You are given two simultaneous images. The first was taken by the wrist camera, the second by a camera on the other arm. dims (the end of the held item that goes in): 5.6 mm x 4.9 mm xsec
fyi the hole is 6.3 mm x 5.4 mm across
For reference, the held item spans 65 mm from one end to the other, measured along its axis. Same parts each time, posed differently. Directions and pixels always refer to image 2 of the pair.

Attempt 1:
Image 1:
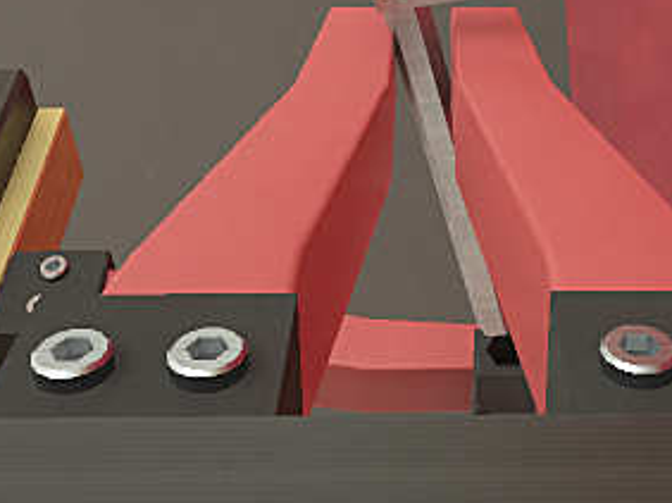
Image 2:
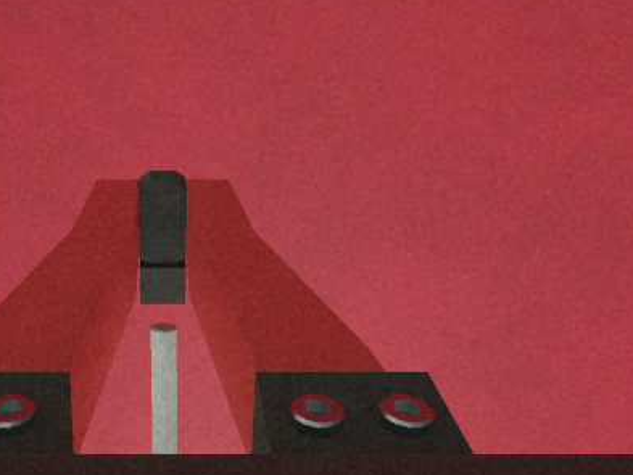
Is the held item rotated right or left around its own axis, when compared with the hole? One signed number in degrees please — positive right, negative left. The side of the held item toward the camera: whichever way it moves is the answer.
1
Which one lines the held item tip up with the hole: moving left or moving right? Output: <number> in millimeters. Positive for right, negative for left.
0
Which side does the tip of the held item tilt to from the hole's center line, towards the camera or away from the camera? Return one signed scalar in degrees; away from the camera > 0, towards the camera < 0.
12
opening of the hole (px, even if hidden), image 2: [162, 293]
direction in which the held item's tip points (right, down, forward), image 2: [-0.01, -0.99, -0.16]

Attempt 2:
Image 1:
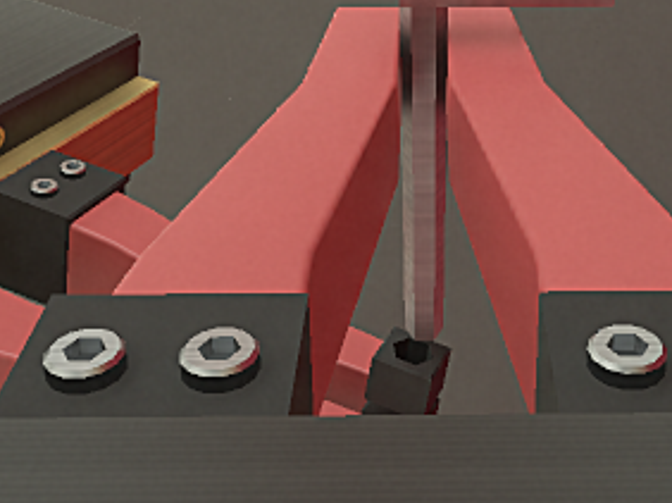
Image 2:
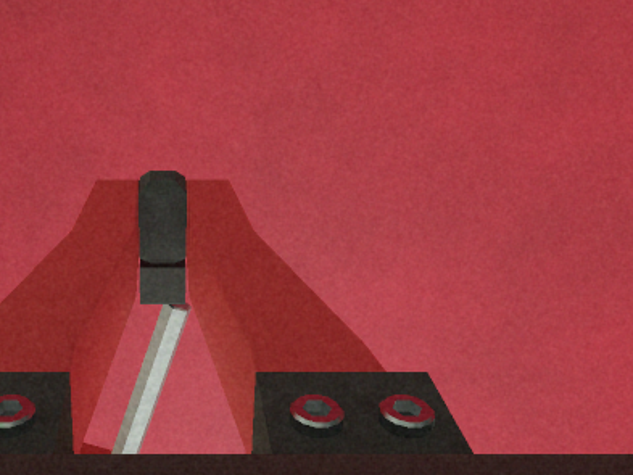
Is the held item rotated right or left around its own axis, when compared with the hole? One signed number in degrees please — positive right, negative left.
-23
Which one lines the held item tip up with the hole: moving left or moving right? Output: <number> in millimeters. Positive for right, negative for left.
-3
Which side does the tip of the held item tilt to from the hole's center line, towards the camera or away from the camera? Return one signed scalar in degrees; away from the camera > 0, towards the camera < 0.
4
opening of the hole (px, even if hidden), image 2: [162, 293]
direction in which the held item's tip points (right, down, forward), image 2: [0.30, -0.91, -0.29]

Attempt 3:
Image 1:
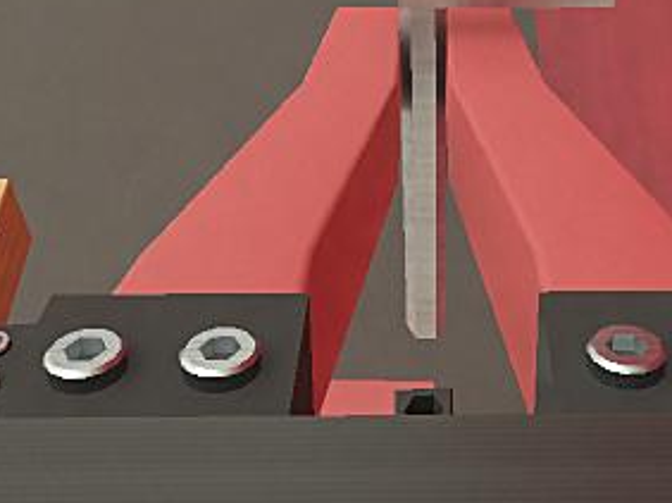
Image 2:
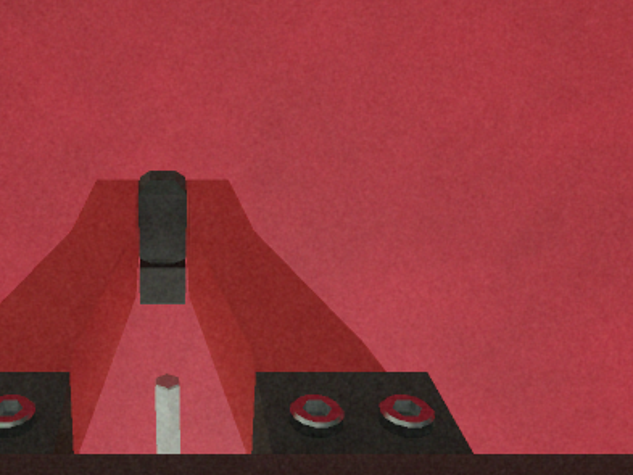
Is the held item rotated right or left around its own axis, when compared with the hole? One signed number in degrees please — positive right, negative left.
1
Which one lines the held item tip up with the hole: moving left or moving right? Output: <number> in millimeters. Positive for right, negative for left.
-1
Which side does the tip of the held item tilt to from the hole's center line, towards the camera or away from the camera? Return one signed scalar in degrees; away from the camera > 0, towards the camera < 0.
-1
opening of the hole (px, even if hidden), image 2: [162, 293]
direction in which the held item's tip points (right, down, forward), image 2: [-0.02, -0.92, -0.39]

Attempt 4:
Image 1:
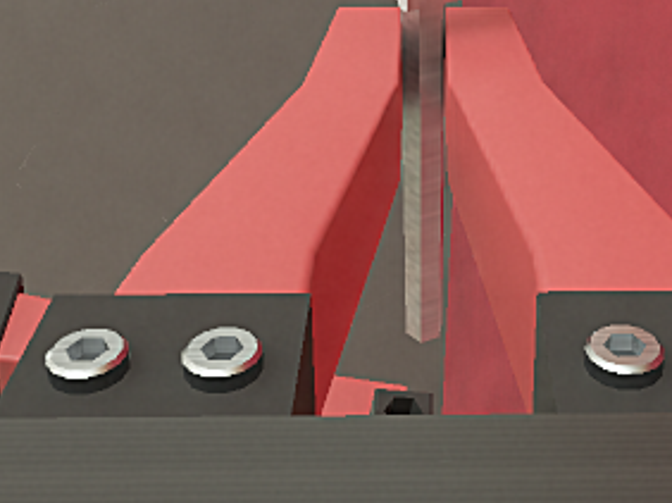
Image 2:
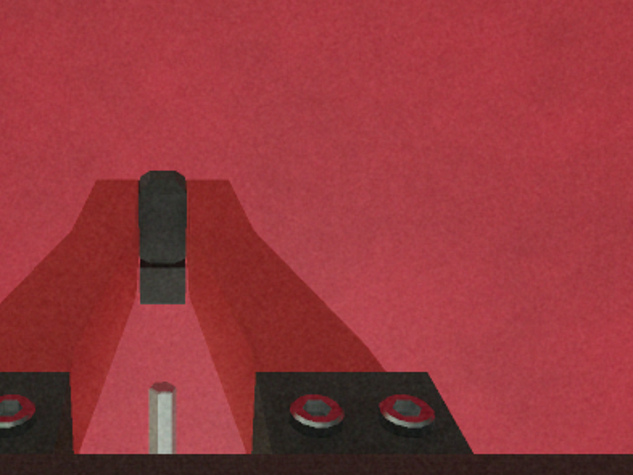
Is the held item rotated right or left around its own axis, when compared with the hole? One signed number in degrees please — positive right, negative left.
-21
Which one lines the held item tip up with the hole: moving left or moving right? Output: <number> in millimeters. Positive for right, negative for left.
0
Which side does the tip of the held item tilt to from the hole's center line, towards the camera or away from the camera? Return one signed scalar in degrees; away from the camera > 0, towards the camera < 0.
9
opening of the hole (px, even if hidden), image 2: [162, 293]
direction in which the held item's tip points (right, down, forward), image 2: [0.00, -0.98, -0.22]

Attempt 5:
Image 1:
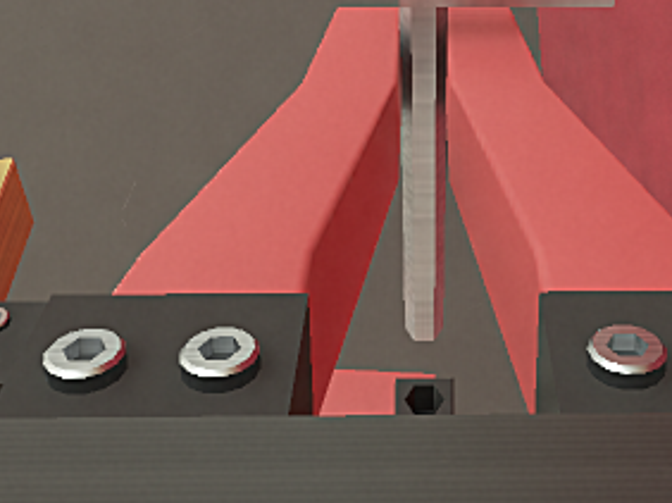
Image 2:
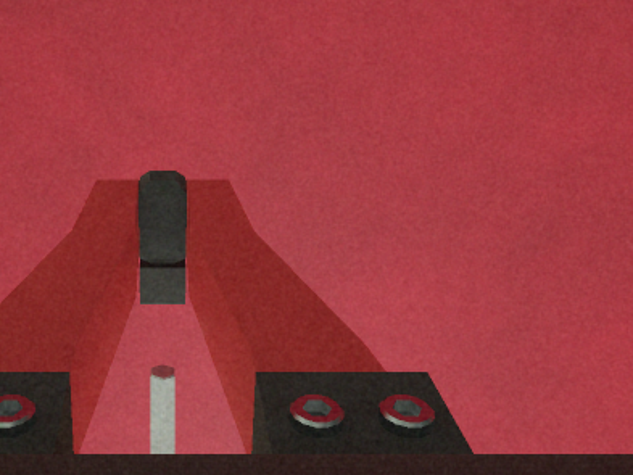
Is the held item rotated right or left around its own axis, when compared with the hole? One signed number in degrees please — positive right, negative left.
0
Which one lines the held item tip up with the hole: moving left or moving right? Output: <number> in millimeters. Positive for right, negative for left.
0
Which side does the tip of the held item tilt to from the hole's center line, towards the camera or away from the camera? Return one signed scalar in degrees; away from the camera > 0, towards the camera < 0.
0
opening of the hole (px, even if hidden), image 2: [162, 293]
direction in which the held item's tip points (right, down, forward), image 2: [0.00, -0.93, -0.37]
